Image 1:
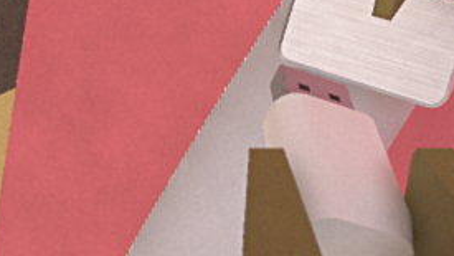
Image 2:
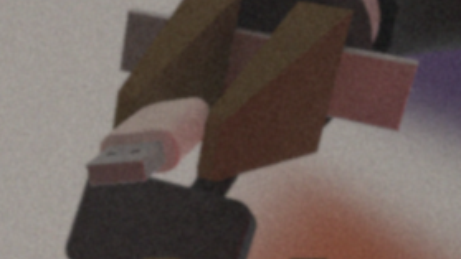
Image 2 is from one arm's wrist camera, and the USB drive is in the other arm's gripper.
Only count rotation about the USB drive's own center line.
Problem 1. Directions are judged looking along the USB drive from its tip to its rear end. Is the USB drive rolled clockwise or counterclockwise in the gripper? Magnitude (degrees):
20 deg counterclockwise
